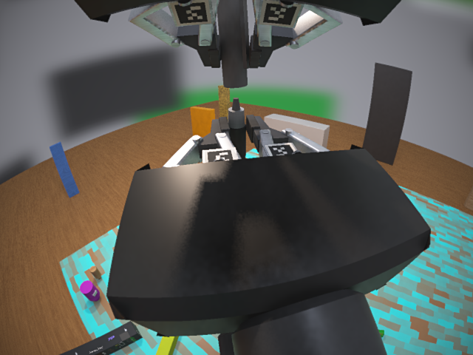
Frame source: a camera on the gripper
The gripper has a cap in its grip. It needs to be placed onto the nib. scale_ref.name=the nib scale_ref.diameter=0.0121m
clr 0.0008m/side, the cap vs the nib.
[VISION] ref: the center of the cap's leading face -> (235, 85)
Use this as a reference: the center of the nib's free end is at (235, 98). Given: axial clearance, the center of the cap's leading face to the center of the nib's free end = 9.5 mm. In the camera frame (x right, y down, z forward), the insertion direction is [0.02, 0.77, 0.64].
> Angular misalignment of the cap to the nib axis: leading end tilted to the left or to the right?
right

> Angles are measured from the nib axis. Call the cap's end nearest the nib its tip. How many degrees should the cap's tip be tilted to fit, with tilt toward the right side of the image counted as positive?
-2.5°
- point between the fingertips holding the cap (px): (234, 60)
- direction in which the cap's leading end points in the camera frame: [0.06, 0.79, 0.61]

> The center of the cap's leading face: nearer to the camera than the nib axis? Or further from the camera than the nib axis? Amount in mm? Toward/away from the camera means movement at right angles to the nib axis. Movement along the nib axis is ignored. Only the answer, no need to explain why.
nearer, 1.9 mm
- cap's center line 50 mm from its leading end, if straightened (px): (233, 9)
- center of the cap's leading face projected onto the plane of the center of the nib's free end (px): (235, 99)
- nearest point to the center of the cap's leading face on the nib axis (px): (235, 84)
